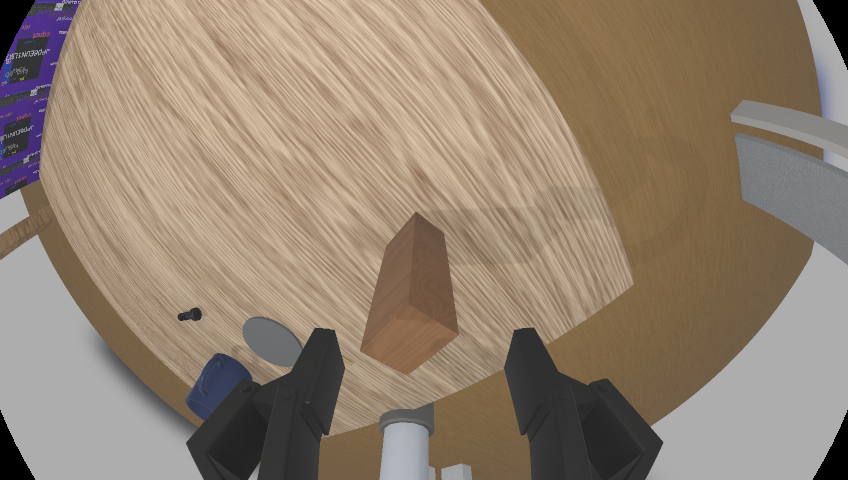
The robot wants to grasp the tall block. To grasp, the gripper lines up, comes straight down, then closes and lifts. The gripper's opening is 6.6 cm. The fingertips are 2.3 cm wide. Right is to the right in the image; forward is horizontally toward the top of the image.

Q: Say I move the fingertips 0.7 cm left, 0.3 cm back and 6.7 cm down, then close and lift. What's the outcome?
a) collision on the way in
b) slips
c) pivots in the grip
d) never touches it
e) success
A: b

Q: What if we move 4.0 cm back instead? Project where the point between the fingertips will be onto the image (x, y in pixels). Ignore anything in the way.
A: (424, 406)

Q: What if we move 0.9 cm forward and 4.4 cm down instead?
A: (424, 274)

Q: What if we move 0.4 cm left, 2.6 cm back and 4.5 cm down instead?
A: (416, 324)
